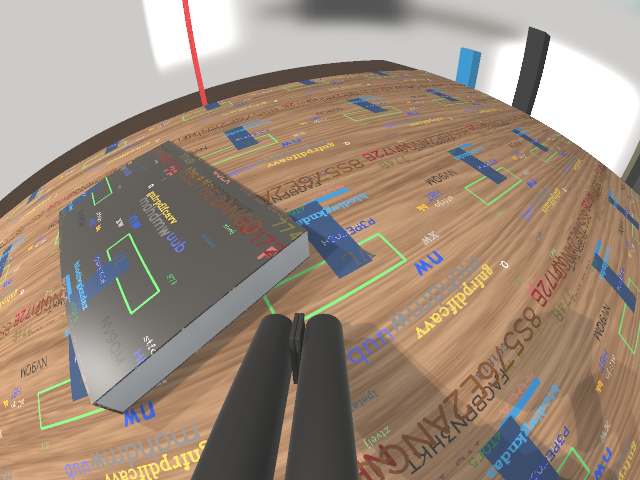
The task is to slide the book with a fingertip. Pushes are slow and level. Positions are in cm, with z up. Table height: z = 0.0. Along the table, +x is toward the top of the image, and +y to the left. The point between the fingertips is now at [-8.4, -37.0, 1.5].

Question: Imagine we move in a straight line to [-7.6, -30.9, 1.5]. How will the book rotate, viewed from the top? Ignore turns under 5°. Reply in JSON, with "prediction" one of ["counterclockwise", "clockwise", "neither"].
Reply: {"prediction": "clockwise"}

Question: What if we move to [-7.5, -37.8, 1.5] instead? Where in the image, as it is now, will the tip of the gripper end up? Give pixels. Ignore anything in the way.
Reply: [321, 312]
